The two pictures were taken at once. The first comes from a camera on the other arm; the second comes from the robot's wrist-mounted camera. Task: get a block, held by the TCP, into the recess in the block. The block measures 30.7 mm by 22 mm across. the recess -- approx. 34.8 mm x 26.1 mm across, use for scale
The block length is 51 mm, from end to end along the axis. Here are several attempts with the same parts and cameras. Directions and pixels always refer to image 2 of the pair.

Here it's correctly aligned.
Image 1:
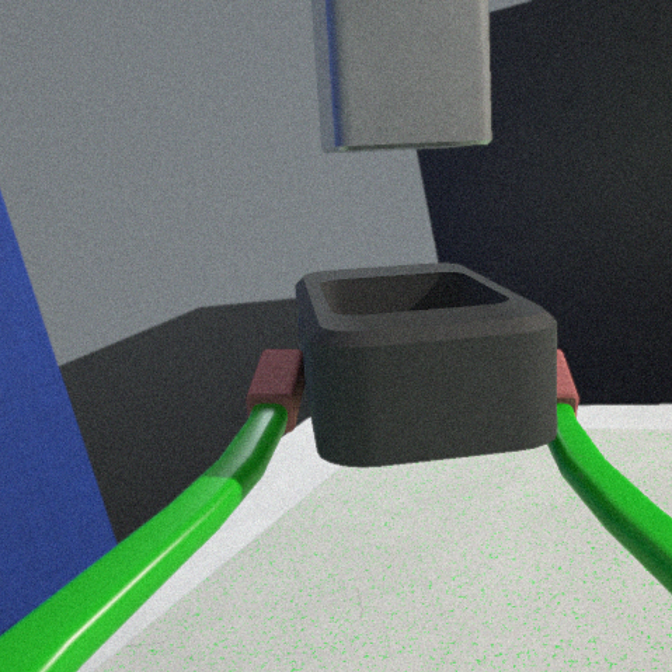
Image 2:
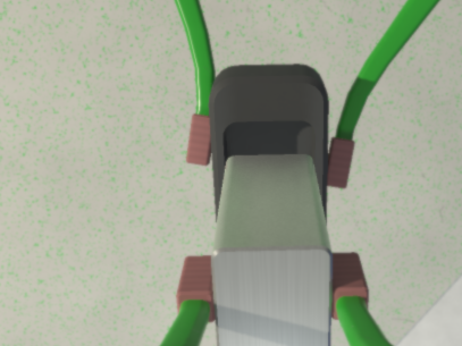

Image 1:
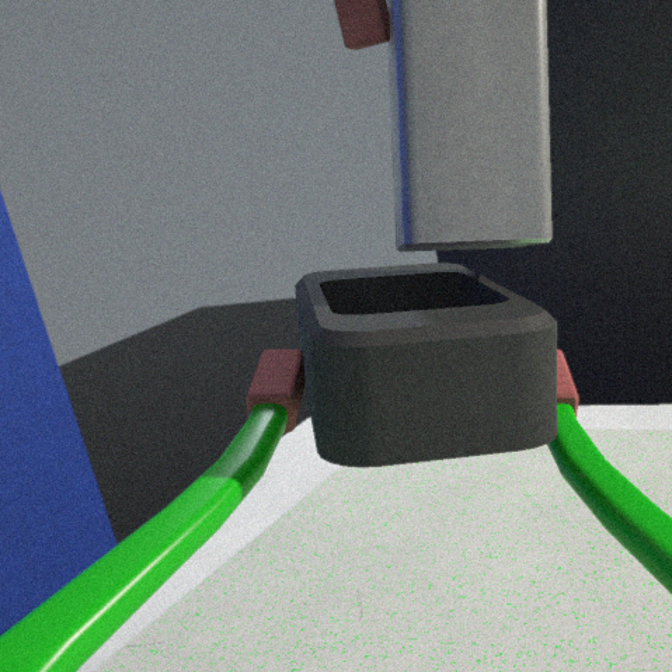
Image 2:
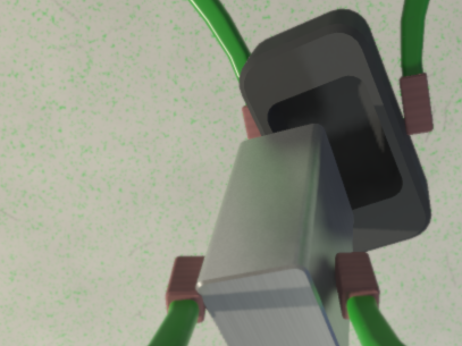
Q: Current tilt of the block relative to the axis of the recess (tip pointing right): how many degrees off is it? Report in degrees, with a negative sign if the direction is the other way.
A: -2.8
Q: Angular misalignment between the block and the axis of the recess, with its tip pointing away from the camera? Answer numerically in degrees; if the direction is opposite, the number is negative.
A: -7.3
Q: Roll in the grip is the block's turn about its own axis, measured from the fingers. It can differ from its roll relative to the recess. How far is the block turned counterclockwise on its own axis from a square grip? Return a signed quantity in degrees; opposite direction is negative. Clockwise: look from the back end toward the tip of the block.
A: 18.5
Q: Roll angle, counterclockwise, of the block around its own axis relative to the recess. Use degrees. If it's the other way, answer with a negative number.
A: -6.5
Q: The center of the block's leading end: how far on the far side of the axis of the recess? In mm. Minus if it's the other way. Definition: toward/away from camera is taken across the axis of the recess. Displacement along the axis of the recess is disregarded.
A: 7.7

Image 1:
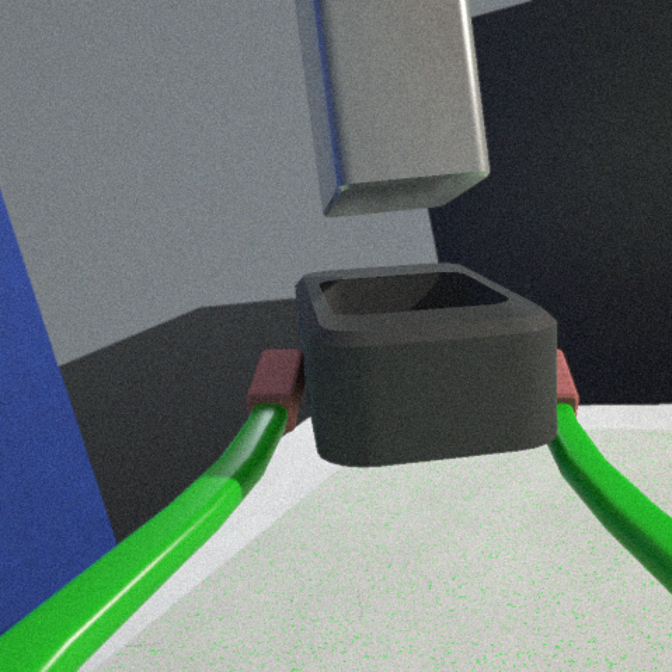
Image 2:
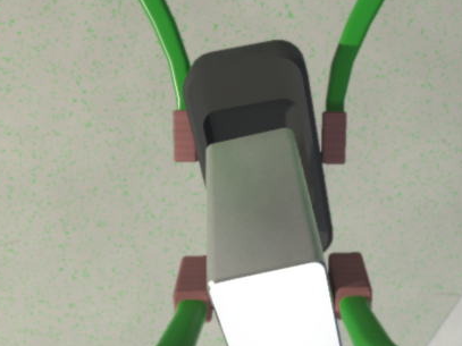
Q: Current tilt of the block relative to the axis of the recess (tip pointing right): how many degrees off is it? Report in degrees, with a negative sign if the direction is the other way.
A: -5.1
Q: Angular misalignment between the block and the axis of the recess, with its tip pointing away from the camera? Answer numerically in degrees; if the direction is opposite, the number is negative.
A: -10.4
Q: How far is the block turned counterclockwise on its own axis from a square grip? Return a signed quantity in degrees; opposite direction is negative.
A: 10.5
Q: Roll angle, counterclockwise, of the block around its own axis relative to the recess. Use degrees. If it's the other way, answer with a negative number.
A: 1.5
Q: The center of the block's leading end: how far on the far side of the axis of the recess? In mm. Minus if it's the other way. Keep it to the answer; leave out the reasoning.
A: 0.4
